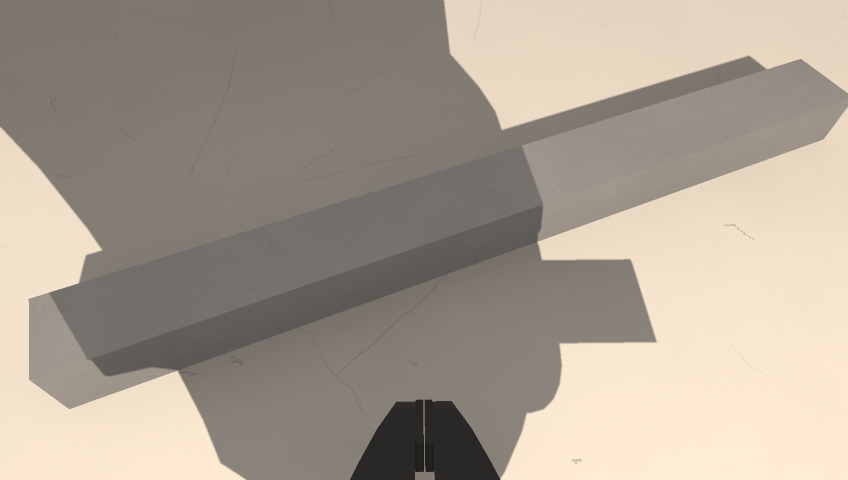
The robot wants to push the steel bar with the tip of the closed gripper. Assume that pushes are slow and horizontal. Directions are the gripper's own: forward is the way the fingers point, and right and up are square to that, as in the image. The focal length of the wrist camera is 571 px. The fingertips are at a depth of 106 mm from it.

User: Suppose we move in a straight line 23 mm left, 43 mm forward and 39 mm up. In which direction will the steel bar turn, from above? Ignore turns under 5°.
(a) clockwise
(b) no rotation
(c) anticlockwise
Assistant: a
